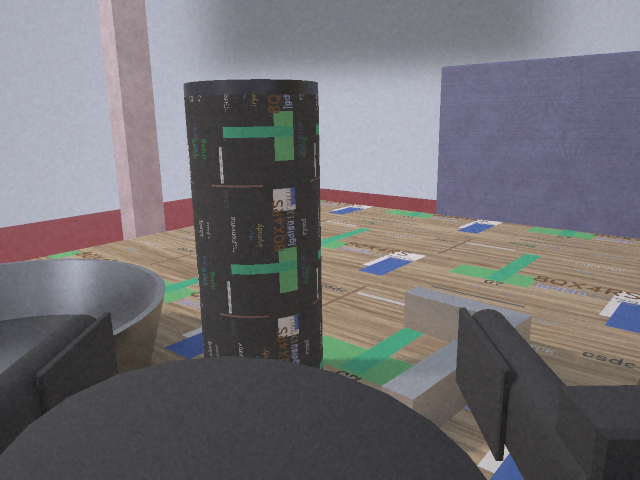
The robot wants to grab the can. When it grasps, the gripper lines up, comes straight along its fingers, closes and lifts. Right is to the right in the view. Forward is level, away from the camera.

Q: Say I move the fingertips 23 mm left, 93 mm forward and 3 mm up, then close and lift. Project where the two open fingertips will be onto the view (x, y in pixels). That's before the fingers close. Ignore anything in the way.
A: (146, 243) and (344, 241)

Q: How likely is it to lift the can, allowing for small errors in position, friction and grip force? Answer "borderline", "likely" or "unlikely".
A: likely
